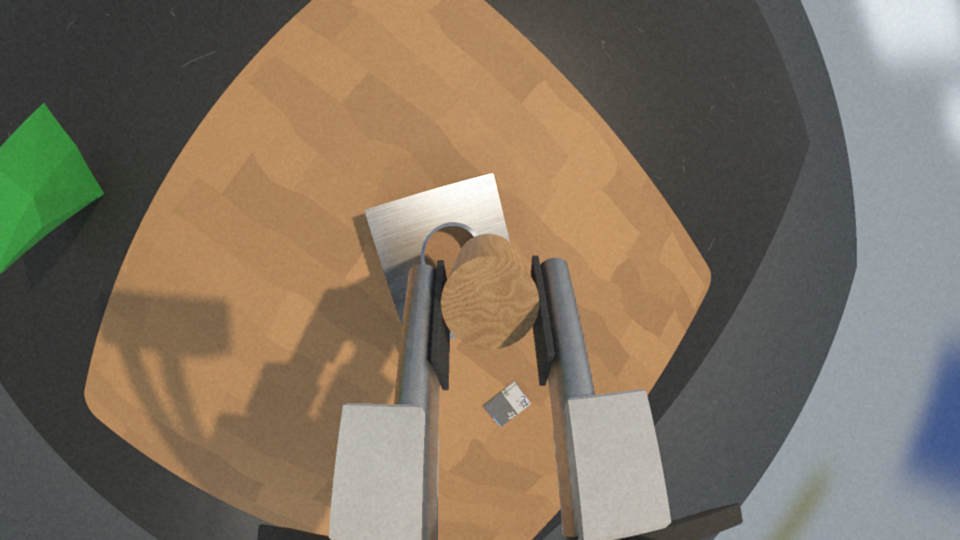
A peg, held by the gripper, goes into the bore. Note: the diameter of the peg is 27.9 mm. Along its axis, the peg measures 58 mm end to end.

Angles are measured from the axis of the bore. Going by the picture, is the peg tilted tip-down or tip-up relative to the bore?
tip-up
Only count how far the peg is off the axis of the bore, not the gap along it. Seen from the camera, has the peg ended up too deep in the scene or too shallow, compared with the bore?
Too deep
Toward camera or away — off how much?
4.8 mm away from the camera.
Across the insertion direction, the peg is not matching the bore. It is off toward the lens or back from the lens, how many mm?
Back from the lens, 4.8 mm.
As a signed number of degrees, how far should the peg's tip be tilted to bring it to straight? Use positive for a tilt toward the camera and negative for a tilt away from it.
+19°
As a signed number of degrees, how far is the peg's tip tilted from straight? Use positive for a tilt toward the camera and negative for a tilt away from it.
-19°
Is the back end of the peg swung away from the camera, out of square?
No
